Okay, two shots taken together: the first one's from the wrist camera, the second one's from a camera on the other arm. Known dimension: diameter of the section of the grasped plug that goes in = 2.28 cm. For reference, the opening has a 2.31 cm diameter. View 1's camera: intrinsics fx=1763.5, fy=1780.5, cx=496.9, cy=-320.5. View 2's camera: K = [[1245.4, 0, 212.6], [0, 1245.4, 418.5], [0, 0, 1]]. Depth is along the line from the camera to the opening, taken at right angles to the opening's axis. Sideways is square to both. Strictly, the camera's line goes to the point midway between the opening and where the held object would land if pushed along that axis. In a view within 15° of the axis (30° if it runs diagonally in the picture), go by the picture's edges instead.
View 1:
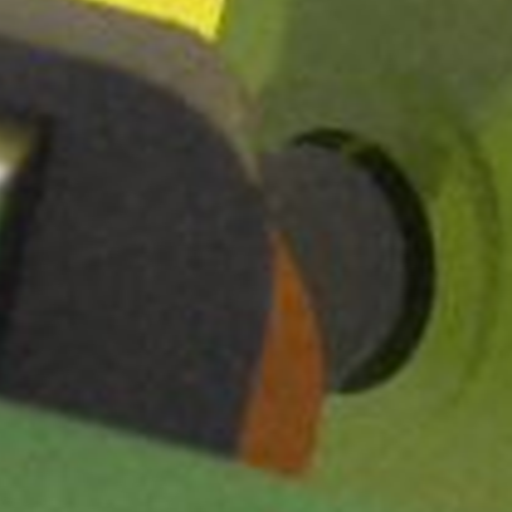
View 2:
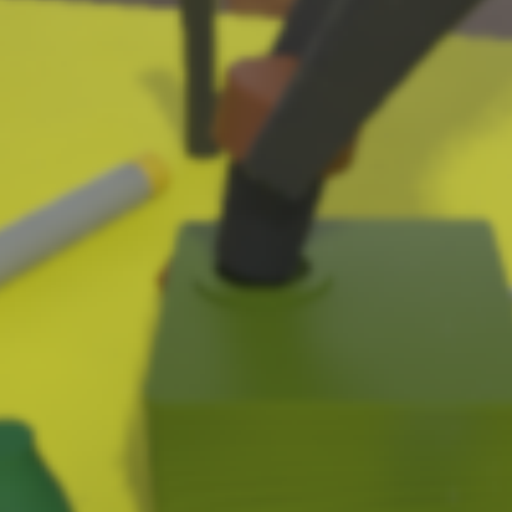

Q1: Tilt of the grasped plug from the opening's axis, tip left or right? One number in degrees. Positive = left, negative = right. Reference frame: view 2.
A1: +13
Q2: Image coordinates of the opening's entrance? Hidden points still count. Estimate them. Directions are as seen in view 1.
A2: [332, 259]
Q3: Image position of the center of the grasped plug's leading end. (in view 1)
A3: [303, 258]
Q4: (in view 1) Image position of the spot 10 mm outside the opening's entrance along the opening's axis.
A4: [260, 278]
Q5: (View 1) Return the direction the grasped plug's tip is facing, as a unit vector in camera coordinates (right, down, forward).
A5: [0.35, 0.04, 0.94]
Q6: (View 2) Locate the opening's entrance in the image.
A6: [262, 267]
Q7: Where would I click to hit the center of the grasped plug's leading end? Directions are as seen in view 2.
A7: [256, 258]
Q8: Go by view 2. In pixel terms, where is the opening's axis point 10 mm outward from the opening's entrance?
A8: [261, 228]
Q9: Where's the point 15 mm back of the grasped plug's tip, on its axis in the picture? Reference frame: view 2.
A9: [270, 200]
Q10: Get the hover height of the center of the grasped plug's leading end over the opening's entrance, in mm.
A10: 2.5 mm
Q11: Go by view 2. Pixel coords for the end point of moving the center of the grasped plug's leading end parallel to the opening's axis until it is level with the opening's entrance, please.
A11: [256, 267]
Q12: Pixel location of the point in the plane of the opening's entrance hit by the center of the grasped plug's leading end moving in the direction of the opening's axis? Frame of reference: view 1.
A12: [320, 254]
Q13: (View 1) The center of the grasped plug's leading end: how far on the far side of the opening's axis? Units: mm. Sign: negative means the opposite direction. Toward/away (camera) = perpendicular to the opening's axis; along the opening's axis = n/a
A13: +1.3
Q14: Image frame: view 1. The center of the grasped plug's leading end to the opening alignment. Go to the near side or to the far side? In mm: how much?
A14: near side, 1.3 mm
